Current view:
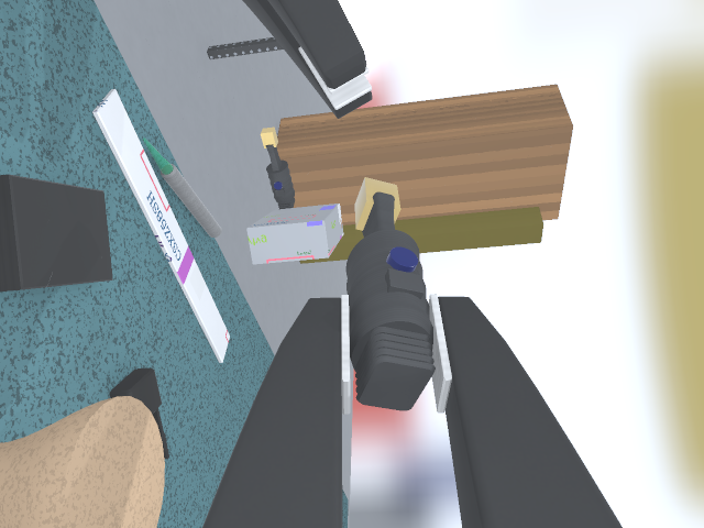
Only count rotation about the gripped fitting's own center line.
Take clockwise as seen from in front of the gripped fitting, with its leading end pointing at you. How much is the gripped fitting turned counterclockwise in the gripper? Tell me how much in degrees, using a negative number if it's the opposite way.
17
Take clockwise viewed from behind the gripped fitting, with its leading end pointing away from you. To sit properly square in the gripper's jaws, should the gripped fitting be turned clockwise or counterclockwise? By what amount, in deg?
counterclockwise, 17°
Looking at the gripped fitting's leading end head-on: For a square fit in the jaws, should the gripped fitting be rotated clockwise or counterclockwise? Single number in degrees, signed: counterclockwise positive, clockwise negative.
-17
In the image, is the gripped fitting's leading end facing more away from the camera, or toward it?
away
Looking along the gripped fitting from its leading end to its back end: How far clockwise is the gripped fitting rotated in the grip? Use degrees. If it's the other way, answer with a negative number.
-17
